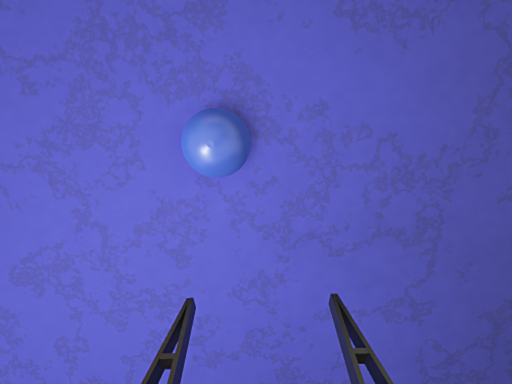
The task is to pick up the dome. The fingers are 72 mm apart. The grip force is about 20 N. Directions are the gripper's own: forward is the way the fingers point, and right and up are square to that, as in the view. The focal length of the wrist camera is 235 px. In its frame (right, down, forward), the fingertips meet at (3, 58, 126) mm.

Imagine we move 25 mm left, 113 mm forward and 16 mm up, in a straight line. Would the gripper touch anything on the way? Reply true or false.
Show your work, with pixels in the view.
Path of the gripper's tip: (261, 300) to (229, 175)
Height above the table: 90 mm to -10 mm
After 103 mm, a finger hits the table at (273, 187).
Answer: true
